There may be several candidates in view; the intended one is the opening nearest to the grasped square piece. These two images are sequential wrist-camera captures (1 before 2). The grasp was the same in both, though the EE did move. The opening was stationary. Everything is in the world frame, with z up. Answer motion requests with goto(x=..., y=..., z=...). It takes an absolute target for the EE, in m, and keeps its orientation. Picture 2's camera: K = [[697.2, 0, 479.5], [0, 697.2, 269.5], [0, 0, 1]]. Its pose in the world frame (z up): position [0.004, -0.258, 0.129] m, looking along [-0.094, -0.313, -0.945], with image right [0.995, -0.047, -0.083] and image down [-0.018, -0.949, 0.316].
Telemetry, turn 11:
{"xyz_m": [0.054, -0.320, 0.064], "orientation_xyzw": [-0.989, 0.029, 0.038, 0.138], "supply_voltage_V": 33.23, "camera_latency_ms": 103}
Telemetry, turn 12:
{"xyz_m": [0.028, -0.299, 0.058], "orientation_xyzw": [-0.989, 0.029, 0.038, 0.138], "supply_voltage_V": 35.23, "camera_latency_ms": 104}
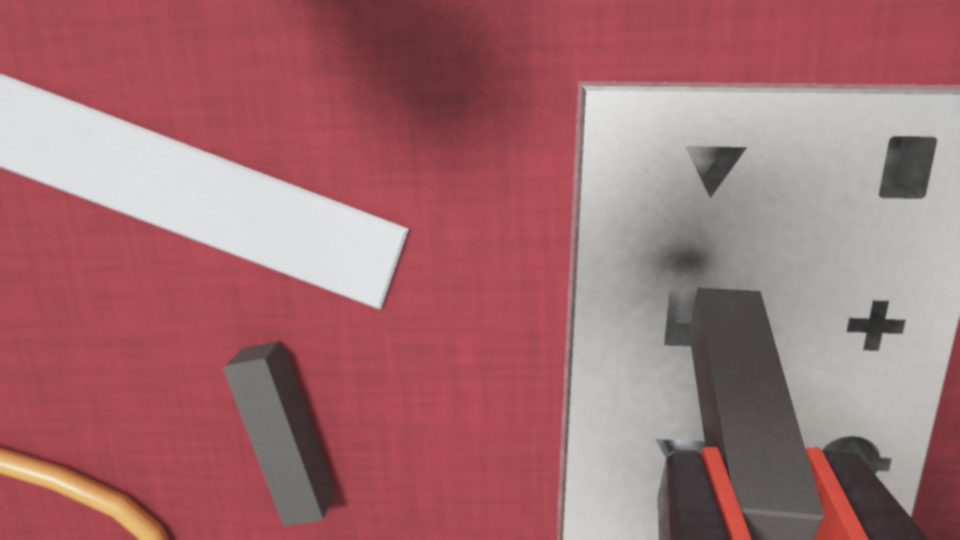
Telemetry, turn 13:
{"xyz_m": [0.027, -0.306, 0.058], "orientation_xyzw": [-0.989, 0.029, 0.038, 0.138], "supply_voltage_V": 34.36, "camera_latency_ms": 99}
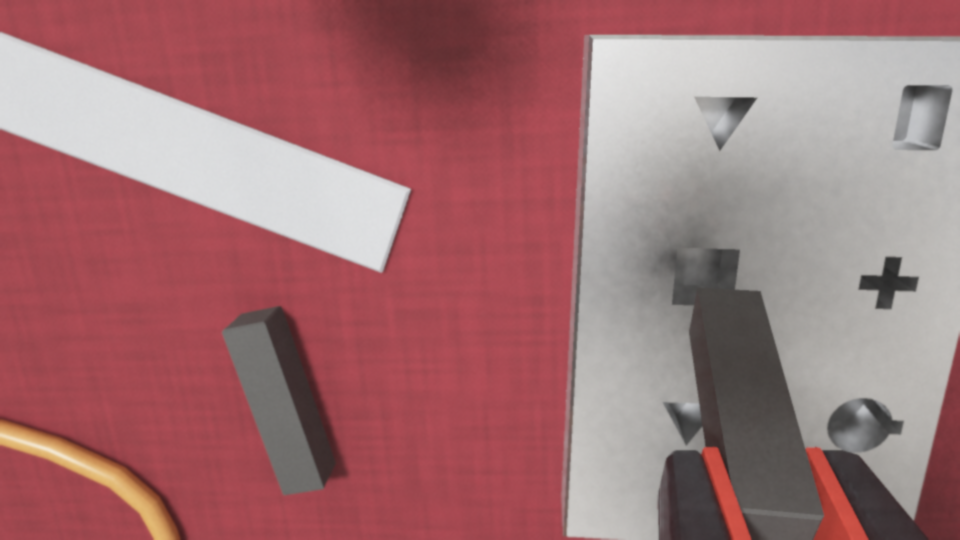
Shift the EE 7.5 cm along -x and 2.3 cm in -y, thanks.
goto(x=-0.048, y=-0.329, z=0.058)
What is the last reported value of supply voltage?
34.36 V
